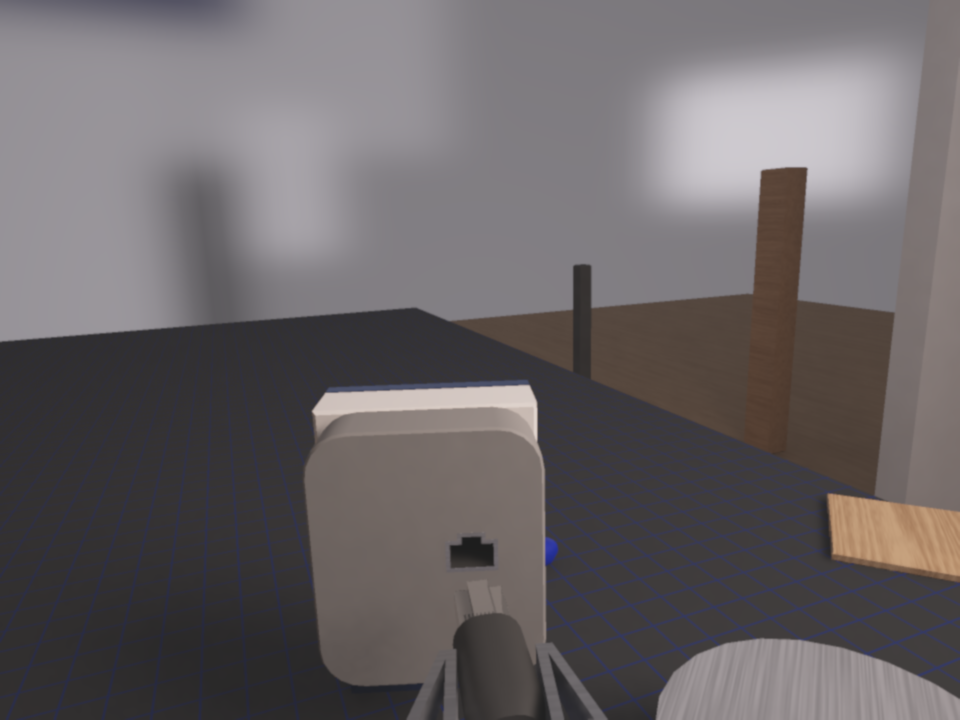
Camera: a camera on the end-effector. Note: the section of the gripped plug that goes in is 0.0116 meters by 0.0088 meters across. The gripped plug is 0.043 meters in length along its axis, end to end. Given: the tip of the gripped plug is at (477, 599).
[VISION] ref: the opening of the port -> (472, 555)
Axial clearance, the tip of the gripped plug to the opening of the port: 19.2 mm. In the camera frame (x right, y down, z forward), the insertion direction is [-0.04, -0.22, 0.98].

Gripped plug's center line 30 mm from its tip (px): (499, 686)
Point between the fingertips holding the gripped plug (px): (496, 658)
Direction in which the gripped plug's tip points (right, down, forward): [-0.14, -0.22, 0.97]
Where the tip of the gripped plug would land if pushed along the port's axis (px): (475, 559)
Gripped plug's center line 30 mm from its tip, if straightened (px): (483, 687)
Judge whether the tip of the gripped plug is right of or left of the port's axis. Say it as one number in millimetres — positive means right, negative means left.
0.9
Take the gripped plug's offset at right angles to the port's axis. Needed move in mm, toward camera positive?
1.1 mm
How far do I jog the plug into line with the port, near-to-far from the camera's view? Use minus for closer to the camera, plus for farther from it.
-1.1 mm
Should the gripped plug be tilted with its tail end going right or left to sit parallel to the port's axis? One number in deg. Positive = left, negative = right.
6
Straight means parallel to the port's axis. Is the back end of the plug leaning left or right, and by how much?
Right, 6°
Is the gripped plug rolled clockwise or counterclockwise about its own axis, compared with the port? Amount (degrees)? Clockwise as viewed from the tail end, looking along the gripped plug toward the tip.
Counterclockwise, 1°
